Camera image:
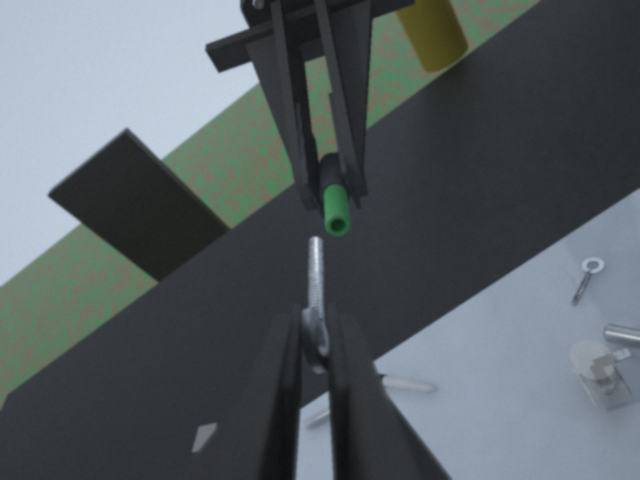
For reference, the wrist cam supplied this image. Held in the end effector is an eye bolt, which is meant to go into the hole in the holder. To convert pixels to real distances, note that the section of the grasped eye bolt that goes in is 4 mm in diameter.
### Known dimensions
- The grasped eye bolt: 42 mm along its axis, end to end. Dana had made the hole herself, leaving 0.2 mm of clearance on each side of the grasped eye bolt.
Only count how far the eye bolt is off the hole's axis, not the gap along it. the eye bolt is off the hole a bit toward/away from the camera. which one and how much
away, 3.2 mm
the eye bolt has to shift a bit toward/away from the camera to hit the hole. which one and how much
toward, 3.2 mm
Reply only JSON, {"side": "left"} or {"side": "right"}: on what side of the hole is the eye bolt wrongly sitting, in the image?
{"side": "left"}
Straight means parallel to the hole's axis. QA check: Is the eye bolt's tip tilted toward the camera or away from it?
The tip is tilted 9° toward the camera.
